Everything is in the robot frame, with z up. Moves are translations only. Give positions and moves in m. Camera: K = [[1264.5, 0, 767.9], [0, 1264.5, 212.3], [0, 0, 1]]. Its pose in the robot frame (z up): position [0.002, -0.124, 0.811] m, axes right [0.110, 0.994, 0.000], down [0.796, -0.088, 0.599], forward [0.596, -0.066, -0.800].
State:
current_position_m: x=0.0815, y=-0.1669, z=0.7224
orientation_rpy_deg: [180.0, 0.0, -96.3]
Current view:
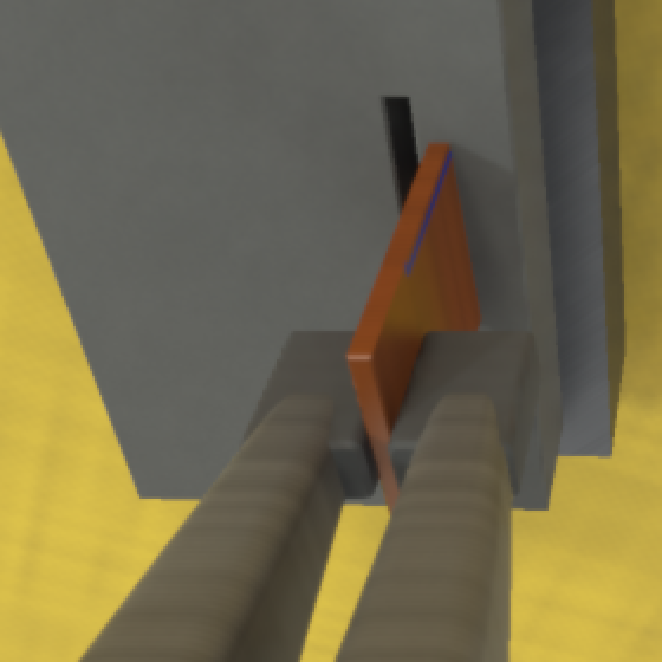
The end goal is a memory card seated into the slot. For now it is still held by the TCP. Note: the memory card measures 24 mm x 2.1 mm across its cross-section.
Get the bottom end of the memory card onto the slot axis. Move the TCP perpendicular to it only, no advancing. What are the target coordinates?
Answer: x=0.0763, y=-0.1705, z=0.7224

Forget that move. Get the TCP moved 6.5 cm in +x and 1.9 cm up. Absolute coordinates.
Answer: x=0.1465, y=-0.1669, z=0.7414
